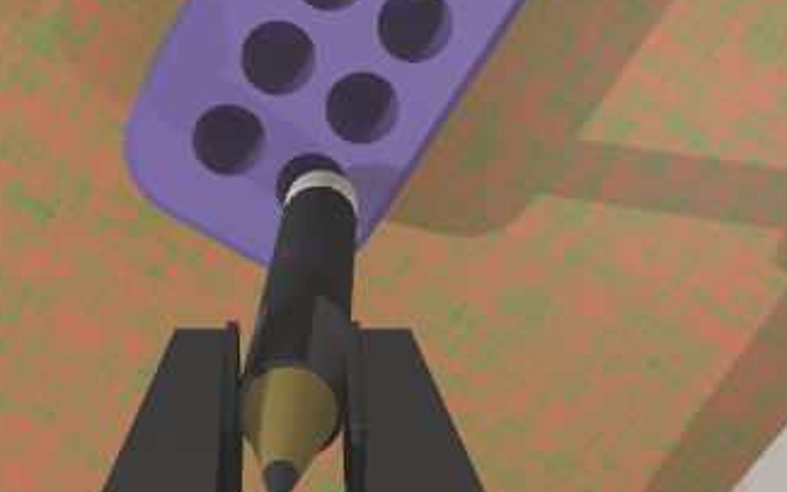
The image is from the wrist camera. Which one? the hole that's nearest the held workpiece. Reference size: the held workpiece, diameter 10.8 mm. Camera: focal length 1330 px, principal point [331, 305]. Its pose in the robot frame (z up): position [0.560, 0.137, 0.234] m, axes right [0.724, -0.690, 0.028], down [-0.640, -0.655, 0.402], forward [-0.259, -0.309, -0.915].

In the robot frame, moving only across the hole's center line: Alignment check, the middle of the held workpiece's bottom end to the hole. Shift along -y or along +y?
+y
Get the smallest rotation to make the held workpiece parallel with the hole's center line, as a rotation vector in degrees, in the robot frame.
[5, 0, 0]
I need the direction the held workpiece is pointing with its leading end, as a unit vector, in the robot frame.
[0.00, -0.09, -1.00]
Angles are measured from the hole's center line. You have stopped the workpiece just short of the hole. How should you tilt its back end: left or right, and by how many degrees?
Right, 3°
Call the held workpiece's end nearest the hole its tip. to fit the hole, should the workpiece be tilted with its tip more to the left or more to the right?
left
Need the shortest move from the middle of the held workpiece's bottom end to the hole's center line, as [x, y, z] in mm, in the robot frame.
[-1.0, 1.0, 0.0]
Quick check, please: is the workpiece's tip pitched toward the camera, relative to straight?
No
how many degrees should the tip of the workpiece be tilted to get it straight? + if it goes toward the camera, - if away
+4°
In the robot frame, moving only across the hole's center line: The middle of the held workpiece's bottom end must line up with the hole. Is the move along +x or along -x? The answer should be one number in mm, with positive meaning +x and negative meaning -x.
-1.0
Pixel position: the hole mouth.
[311, 187]
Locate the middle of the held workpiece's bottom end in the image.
[321, 203]
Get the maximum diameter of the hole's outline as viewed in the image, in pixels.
72 px
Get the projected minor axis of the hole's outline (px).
68 px
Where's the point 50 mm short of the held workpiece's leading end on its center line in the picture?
[303, 323]
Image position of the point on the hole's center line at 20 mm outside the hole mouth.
[313, 233]
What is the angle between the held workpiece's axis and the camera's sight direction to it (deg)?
16°
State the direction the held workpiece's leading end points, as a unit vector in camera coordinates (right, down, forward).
[0.03, -0.34, 0.94]
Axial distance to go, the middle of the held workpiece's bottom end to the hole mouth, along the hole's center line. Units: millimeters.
7.5 mm
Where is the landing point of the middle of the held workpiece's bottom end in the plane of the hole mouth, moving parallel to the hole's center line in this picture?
[320, 187]
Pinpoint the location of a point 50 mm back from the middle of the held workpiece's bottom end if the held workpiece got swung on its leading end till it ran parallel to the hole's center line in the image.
[331, 348]
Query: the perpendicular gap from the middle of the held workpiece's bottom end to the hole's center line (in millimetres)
1.4 mm
